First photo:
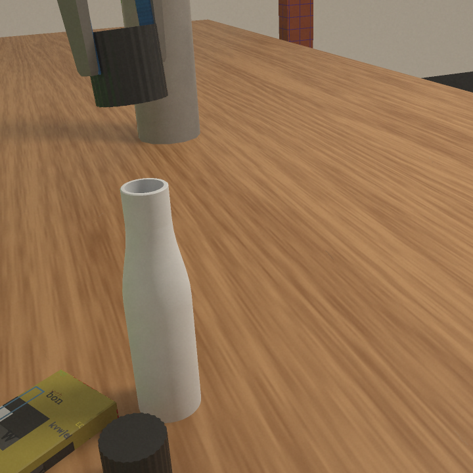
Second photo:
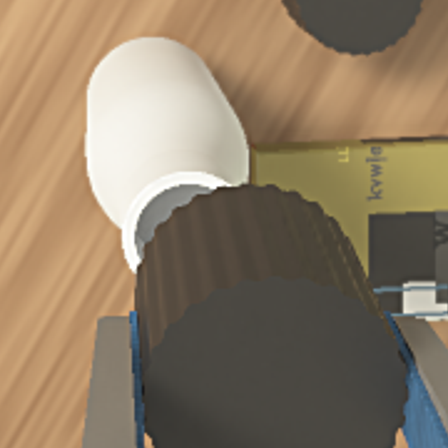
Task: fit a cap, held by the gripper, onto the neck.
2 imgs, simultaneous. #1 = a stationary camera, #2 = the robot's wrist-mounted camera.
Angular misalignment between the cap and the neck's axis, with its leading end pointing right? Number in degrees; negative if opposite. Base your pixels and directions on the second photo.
3
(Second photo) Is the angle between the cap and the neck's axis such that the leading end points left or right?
right
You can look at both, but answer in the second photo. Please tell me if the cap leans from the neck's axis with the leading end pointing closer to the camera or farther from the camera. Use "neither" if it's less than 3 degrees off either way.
closer
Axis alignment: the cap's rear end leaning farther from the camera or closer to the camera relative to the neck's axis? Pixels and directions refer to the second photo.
farther
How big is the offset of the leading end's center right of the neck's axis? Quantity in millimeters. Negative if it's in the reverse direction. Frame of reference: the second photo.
5
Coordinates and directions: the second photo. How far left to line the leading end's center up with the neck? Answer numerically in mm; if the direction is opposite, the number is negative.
5
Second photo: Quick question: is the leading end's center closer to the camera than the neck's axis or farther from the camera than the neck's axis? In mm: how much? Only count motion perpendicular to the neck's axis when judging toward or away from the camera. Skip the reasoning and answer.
3 mm closer
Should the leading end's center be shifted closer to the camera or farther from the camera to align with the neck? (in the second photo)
farther
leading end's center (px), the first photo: (132, 100)
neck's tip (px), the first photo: (144, 186)
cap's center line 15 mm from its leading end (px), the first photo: (124, 59)
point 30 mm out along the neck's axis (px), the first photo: (135, 113)
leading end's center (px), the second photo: (247, 288)
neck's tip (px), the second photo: (188, 236)
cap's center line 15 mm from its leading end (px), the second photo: (261, 348)
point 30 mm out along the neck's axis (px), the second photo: (207, 304)
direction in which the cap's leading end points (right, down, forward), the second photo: [0.00, -0.29, 0.96]
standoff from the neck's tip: 37 mm
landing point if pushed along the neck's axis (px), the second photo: (216, 208)
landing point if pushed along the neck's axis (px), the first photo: (143, 191)
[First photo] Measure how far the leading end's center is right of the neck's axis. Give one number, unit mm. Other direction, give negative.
-1
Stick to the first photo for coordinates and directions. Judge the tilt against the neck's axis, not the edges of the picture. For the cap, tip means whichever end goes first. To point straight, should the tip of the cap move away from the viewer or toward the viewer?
away
